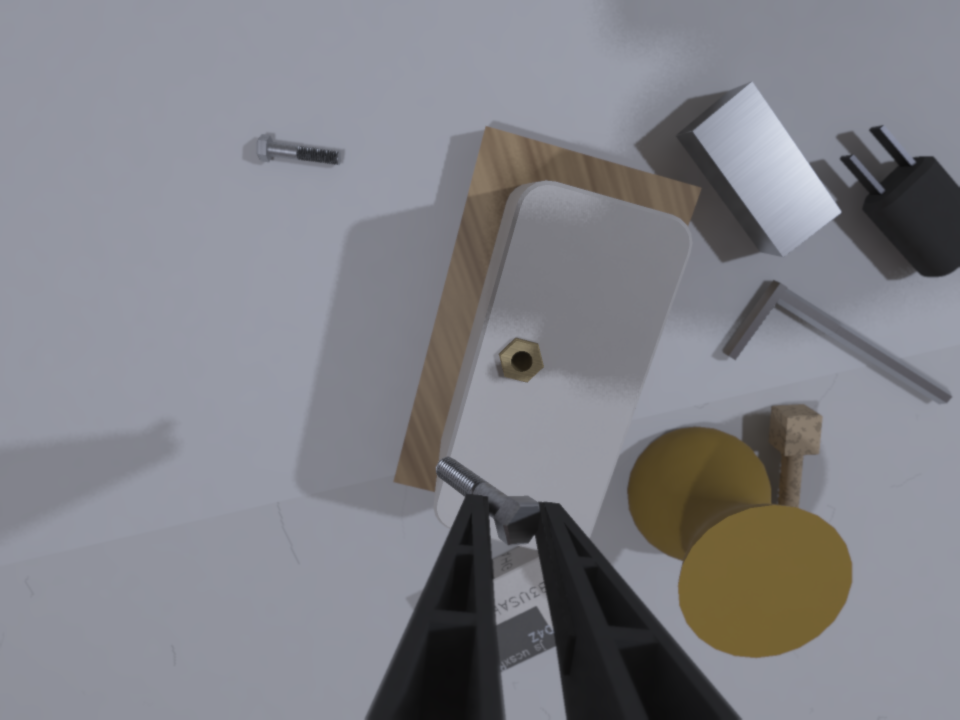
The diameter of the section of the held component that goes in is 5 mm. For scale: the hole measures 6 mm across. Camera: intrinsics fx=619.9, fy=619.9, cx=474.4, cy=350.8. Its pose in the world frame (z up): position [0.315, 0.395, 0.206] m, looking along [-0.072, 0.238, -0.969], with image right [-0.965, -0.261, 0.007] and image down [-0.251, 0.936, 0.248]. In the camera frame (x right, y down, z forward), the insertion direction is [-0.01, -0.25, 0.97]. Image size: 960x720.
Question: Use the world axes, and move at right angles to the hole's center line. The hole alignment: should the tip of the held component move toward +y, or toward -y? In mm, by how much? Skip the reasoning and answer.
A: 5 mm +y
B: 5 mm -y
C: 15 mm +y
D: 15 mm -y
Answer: D
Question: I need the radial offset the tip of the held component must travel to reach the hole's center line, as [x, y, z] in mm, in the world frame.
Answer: [-15.8, -15.2, 0.0]
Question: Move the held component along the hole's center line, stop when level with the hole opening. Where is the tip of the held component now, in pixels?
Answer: (451, 398)
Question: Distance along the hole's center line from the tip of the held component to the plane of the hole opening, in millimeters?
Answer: 45 mm
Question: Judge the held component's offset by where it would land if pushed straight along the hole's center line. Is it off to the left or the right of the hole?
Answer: left
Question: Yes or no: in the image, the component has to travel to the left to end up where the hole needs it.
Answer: No
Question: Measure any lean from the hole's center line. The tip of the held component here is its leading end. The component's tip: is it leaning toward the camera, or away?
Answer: toward
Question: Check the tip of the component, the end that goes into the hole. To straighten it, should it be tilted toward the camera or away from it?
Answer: Away from it
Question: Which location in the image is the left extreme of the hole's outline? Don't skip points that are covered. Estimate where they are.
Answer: (510, 362)
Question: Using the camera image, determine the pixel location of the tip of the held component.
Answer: (445, 467)
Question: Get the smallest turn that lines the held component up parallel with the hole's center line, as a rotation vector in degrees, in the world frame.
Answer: [-8, 31, 0]
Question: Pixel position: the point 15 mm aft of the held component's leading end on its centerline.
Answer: (485, 496)
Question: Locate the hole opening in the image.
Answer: (521, 361)
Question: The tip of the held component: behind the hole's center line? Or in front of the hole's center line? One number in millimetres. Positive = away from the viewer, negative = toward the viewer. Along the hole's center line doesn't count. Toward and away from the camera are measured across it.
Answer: +9
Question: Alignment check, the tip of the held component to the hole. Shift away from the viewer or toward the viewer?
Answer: Toward
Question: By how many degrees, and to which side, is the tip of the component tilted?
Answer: 32° to the left
